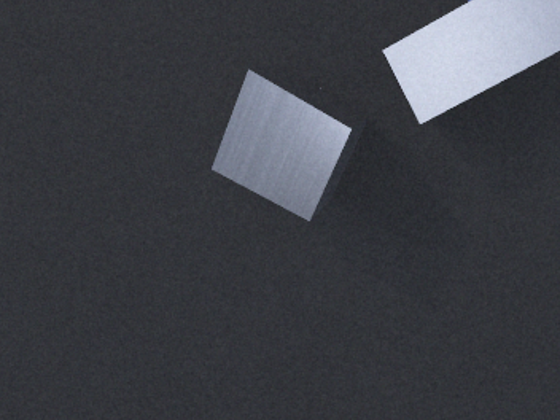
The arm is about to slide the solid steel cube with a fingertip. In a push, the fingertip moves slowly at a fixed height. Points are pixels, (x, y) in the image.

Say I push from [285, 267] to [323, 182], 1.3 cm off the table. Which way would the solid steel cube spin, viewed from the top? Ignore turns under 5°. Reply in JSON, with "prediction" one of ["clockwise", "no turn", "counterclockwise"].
{"prediction": "counterclockwise"}
